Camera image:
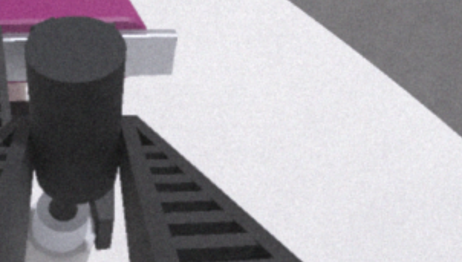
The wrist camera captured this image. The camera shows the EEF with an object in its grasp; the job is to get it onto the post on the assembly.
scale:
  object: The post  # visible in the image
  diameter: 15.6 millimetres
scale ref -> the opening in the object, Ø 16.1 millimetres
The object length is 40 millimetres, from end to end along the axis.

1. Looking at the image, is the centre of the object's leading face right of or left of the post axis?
Right
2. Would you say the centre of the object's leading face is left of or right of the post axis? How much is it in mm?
Right, 1 mm
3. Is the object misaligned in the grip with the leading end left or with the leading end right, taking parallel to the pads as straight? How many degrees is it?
0°
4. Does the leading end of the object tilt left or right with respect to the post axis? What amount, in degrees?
Right, 7°
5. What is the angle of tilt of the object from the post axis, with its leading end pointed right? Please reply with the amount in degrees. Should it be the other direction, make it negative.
+7
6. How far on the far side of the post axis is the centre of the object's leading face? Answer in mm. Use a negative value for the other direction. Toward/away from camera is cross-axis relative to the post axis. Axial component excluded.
+2
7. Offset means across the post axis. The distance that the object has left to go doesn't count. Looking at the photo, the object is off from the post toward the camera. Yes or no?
No
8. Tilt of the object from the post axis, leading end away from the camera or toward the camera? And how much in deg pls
Toward, 5°
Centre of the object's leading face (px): (76, 171)
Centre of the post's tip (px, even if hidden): (65, 195)
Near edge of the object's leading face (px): (69, 204)
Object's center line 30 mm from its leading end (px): (75, 82)
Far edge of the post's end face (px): (67, 187)
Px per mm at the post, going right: 4.0
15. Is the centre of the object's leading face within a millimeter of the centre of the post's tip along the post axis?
No
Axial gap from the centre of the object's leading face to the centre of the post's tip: 9 mm
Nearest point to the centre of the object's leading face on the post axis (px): (68, 178)
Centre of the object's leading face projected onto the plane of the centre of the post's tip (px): (72, 188)
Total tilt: 9°
